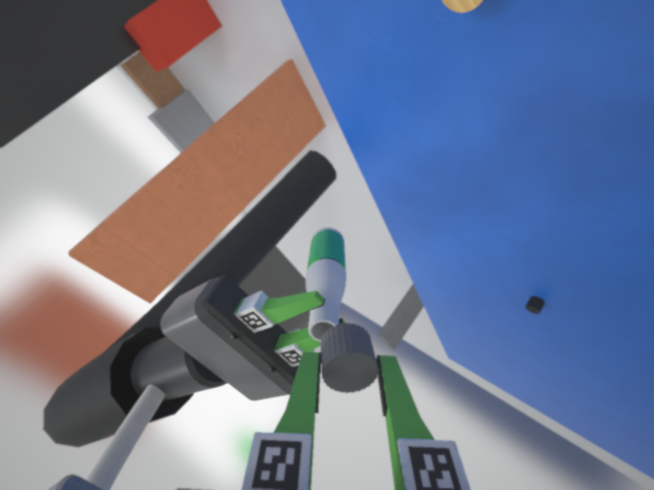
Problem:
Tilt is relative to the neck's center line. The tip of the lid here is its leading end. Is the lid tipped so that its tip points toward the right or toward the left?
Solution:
Its tip points toward the left.
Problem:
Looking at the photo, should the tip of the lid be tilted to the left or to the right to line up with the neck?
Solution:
To the right.
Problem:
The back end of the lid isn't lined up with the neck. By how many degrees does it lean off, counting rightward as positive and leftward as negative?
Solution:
+5°
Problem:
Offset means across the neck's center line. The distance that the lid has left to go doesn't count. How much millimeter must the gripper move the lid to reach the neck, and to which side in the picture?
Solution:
10 mm to the left
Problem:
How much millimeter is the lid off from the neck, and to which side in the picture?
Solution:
10 mm to the right
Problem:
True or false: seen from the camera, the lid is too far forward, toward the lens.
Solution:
True
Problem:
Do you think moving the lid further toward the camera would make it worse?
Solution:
Yes
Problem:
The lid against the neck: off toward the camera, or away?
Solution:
toward the camera
